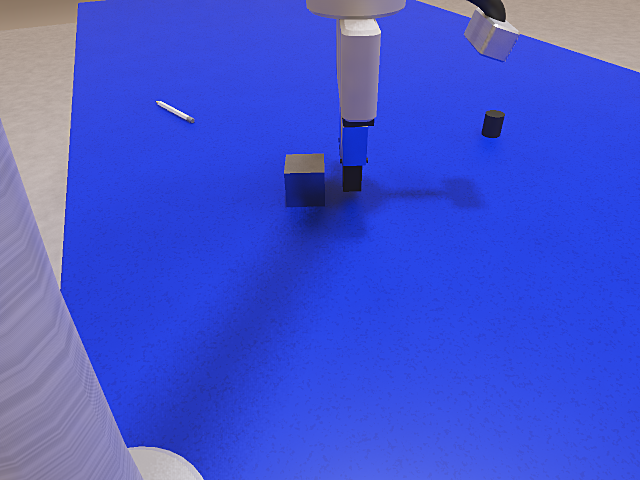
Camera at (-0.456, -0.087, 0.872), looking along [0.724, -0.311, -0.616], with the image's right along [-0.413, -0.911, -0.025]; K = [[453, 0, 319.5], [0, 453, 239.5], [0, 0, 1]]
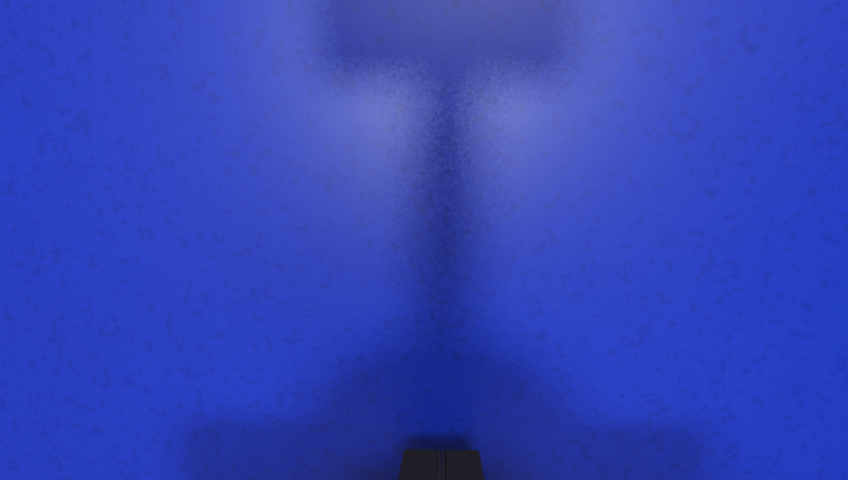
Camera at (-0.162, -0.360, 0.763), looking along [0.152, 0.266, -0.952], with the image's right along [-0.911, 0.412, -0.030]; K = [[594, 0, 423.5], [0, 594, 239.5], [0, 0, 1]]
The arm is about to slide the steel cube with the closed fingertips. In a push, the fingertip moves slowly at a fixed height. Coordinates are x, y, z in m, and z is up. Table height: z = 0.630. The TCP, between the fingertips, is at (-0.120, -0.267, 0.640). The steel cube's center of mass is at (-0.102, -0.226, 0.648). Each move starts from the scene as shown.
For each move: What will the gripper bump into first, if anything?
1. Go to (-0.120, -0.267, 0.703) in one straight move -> Nothing
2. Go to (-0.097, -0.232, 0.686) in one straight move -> The steel cube
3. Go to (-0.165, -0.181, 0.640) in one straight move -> The steel cube
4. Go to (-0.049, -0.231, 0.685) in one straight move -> The steel cube
